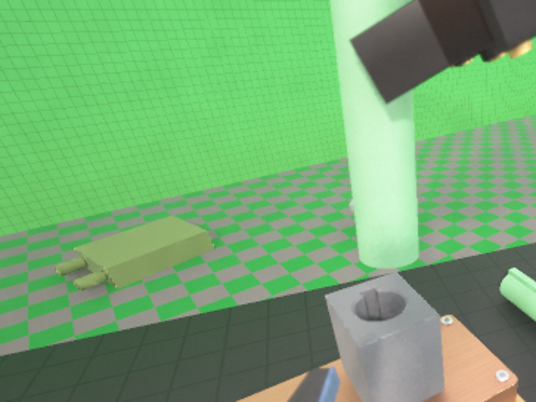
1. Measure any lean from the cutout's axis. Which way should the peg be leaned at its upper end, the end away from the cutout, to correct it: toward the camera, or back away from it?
Toward the camera
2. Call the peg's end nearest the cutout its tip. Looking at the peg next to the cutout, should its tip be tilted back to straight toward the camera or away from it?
Its tip should be tilted back away from the camera.
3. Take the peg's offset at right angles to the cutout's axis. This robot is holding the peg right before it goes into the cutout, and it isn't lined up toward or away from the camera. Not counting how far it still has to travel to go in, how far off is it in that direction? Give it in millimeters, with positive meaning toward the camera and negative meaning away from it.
+14.1 mm
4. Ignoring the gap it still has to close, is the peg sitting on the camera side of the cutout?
Yes
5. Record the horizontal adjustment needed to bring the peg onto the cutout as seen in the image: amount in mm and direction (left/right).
5.3 mm left
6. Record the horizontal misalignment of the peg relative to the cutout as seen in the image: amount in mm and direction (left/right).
5.3 mm right
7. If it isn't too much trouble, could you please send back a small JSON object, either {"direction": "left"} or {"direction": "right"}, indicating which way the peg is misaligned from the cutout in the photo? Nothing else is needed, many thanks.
{"direction": "right"}
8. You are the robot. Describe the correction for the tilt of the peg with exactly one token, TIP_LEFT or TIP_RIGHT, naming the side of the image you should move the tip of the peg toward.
TIP_RIGHT
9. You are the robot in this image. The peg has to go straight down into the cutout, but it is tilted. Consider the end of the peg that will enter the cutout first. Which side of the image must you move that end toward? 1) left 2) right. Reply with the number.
2
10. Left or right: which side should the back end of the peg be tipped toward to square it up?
Left
